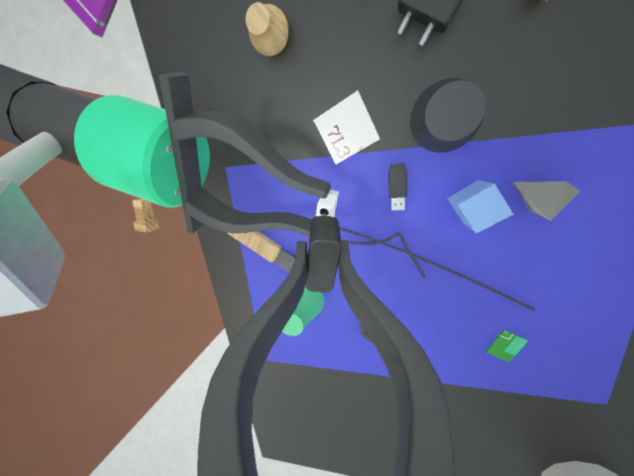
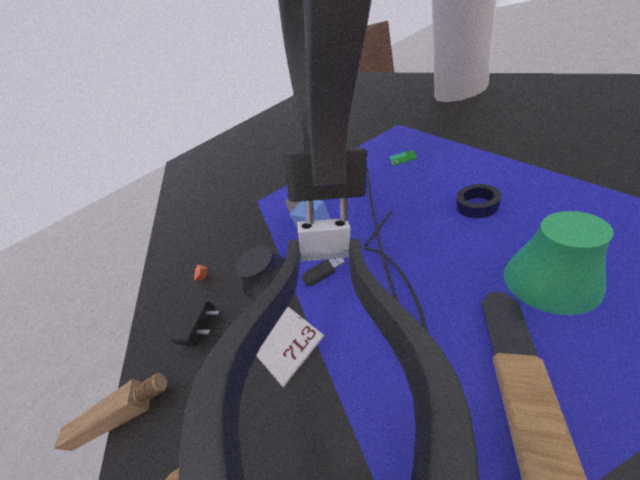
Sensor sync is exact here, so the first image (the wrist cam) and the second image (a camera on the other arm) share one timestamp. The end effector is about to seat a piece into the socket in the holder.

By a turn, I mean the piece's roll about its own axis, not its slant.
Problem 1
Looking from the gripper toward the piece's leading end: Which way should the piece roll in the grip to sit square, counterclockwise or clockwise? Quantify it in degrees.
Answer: 7 deg counterclockwise
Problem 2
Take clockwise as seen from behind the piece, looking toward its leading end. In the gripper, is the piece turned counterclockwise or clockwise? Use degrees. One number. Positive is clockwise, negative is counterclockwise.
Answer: 7
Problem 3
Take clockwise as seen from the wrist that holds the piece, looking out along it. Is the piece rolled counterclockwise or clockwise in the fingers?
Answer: clockwise
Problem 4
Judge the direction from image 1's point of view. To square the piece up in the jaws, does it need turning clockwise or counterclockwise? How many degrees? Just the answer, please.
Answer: 7 deg counterclockwise
